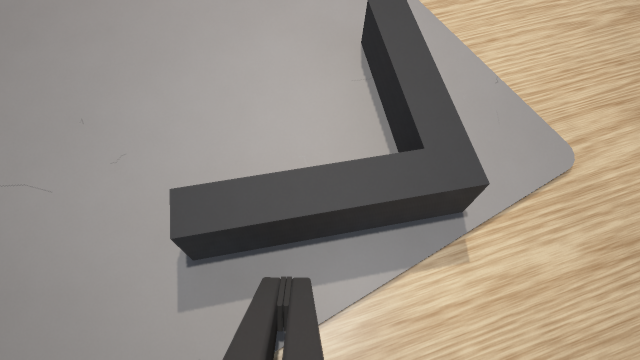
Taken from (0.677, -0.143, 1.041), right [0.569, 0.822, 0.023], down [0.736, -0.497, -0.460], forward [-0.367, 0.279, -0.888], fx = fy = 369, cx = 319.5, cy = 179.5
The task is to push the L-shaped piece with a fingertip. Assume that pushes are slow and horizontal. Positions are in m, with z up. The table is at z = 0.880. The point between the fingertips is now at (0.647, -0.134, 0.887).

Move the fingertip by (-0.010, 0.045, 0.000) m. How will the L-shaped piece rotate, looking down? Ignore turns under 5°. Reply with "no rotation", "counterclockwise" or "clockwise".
no rotation
